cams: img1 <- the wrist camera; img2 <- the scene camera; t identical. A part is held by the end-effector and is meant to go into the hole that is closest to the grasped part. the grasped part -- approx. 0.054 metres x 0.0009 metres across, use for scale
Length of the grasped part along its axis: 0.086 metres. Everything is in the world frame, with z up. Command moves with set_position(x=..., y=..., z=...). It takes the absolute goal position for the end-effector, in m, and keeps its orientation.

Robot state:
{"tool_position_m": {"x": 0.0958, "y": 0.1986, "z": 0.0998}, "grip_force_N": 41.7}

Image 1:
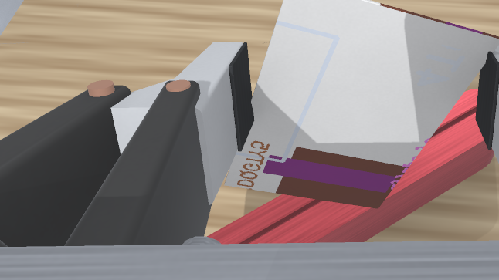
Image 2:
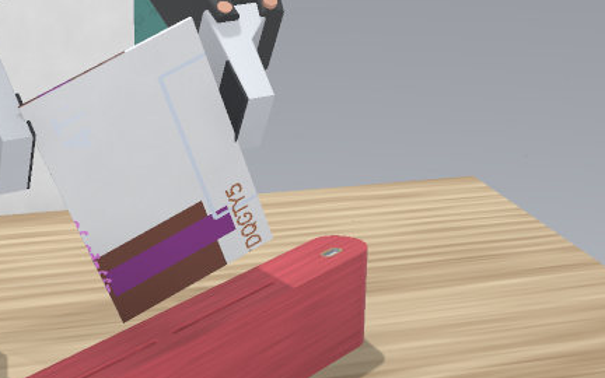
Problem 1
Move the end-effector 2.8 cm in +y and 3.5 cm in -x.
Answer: set_position(x=0.0608, y=0.2266, z=0.0998)

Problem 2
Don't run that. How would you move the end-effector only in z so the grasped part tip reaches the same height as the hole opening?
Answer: set_position(x=0.0958, y=0.1986, z=0.0874)

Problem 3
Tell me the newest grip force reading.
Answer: 41.7 N
